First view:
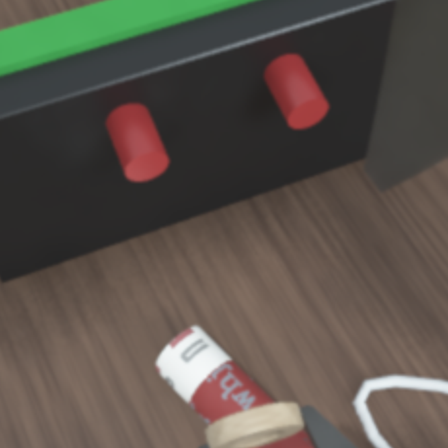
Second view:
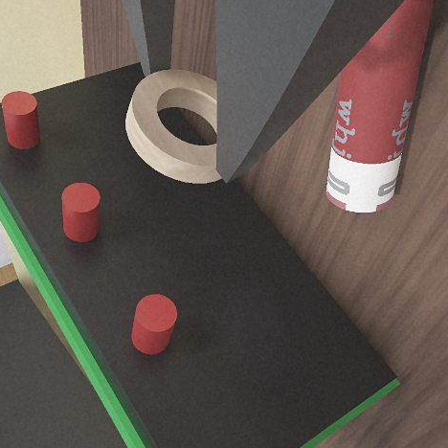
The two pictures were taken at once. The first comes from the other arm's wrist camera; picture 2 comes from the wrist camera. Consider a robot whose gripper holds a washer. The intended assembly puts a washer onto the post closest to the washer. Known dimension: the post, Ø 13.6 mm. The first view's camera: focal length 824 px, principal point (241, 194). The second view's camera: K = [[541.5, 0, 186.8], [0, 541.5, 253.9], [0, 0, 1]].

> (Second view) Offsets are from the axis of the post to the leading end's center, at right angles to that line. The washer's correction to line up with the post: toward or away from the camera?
Away
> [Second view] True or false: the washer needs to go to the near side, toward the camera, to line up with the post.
False
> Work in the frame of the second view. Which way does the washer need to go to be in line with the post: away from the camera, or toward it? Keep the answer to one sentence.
It needs to go away from the camera.
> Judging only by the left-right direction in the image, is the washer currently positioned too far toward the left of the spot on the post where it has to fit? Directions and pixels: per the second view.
Yes
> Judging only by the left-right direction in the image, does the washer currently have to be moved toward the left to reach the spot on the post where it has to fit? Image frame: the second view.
No
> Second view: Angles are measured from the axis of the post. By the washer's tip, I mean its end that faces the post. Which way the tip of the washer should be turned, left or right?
It should be turned to the right.
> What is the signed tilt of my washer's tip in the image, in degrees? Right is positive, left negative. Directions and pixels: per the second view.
-10°
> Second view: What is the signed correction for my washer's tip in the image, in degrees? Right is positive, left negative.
10°
